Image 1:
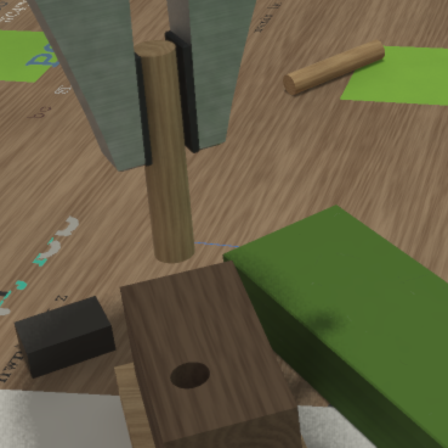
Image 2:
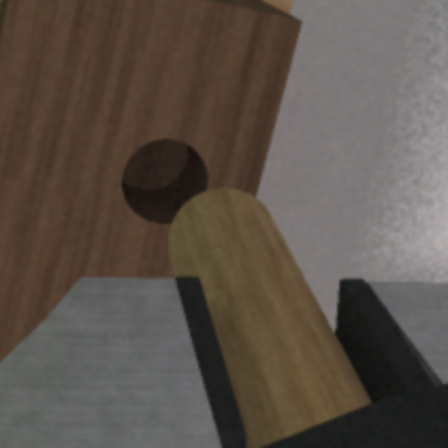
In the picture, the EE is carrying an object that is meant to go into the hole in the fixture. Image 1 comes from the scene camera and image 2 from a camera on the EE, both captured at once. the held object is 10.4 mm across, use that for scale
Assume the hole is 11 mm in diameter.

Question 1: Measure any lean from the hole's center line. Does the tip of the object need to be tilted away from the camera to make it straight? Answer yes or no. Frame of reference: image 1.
yes
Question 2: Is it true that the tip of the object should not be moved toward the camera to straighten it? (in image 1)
Yes
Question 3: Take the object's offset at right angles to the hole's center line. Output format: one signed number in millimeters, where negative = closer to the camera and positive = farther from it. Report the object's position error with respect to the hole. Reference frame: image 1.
-3.9
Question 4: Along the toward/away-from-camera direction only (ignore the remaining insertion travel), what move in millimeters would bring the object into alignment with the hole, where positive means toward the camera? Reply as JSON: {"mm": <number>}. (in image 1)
{"mm": -3.9}
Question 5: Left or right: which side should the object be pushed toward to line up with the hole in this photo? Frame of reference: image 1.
left
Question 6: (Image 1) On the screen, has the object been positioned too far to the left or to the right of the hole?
It has been positioned too far to the right.
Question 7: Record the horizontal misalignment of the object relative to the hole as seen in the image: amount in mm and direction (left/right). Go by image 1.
0.9 mm right
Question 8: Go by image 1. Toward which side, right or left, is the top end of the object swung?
right
